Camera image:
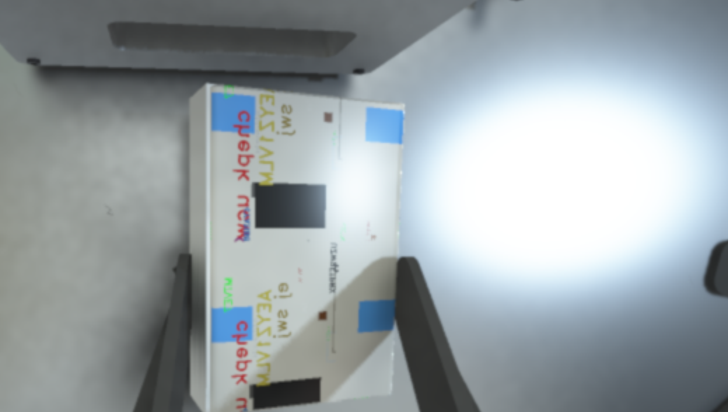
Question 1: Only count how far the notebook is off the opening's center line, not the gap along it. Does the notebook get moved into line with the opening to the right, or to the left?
left

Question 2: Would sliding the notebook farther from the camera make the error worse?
Yes

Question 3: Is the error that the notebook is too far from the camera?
Yes

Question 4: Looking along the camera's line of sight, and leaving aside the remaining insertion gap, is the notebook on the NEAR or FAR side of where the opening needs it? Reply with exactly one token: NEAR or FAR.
FAR

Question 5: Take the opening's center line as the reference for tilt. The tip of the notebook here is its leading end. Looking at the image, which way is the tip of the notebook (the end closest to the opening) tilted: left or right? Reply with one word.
right

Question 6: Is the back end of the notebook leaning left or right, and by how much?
Left, 2°

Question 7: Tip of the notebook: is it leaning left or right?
Right.
